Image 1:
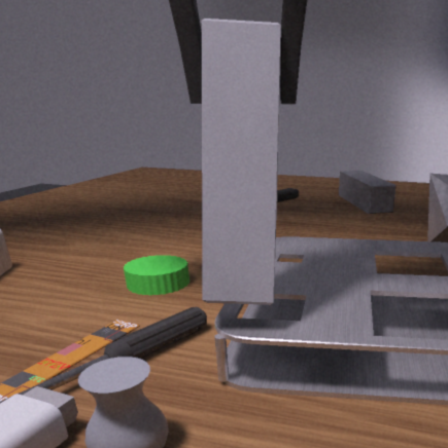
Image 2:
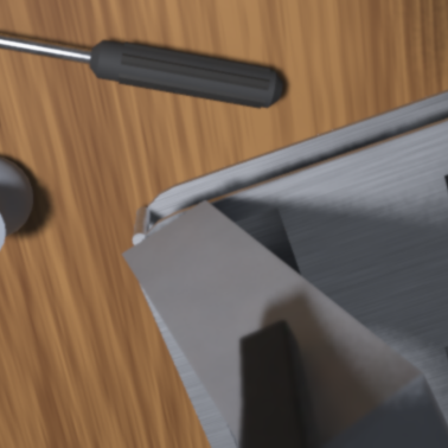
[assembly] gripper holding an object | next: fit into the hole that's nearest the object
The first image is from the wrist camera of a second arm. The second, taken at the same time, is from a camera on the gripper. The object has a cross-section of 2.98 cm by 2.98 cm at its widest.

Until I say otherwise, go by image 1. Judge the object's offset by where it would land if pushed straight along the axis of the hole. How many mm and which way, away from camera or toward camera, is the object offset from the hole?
14.1 mm toward the camera.
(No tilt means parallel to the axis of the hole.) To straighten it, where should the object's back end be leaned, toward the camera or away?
It should be leaned toward the camera.
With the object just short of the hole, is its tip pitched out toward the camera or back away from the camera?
Out toward the camera
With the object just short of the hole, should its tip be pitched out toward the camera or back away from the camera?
Back away from the camera
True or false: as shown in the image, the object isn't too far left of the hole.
False
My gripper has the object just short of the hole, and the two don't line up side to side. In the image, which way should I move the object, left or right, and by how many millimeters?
Right, 14.7 mm
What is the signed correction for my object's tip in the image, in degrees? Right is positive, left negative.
3°
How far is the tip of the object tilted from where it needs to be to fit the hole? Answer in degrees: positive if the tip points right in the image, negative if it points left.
-3°
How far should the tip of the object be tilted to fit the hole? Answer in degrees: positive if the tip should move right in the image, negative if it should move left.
+3°
